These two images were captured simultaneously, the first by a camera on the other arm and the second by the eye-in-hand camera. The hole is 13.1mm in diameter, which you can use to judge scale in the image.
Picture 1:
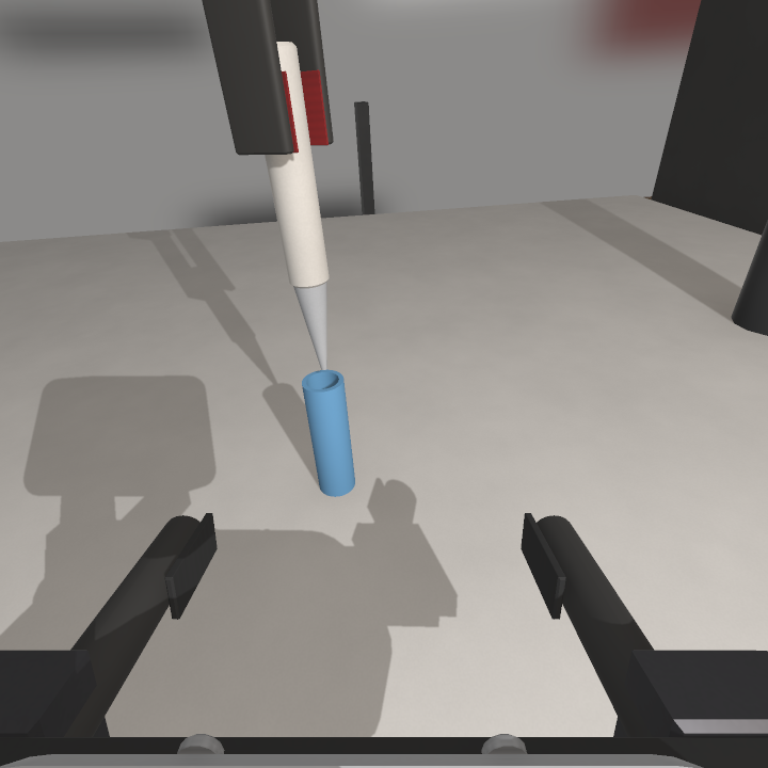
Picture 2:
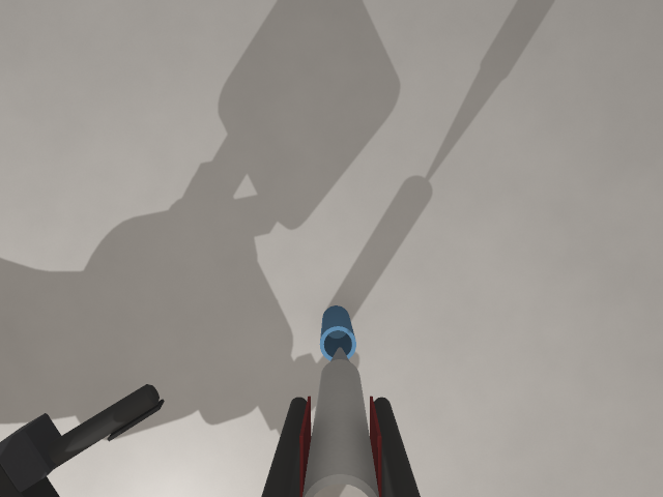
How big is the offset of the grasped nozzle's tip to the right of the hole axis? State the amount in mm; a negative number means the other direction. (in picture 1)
1
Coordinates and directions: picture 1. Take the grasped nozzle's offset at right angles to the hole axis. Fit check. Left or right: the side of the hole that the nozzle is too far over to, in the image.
Right
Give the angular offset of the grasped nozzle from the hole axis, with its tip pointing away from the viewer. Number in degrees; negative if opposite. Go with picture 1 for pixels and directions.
1
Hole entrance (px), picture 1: [322, 380]
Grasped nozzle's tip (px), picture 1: [324, 368]
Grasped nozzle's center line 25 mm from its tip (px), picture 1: [314, 310]
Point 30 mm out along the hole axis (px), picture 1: [312, 311]
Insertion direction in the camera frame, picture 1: [0.05, 0.84, 0.54]
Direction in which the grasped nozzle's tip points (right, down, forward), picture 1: [0.07, 0.83, 0.55]
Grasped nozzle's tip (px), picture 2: [340, 350]
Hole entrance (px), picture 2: [338, 344]
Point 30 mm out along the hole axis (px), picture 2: [339, 366]
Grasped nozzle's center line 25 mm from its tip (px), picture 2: [340, 368]
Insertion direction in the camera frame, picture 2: [0.00, -0.01, 1.00]
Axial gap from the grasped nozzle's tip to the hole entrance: 5 mm
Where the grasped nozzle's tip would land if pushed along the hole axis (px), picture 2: [339, 346]
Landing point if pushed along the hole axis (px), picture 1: [325, 380]
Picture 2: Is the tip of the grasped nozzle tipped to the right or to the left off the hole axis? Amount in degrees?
1° right
